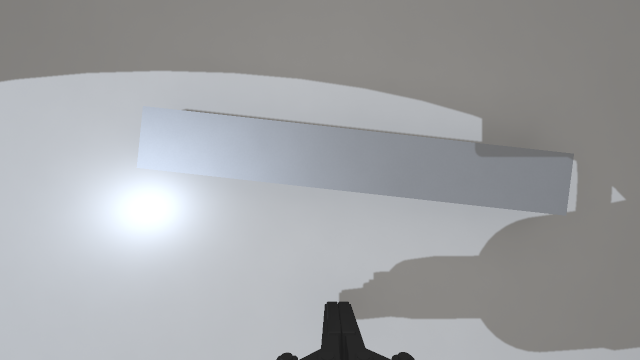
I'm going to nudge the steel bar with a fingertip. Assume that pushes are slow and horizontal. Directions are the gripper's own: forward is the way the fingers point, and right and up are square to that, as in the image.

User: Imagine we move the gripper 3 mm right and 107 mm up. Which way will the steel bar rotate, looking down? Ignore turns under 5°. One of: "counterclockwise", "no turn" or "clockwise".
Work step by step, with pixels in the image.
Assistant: The push goes from (337, 317) to (341, 118).
In the image, it goes mostly up.
The center of mass is at (352, 161).
The push's line passes left of the center of mass.
Pushing up, left of the center of mass, turns it clockwise.
Answer: clockwise

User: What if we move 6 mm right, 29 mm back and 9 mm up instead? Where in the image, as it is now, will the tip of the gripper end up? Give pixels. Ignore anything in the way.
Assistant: (355, 326)

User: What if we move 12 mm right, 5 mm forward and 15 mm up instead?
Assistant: (359, 285)
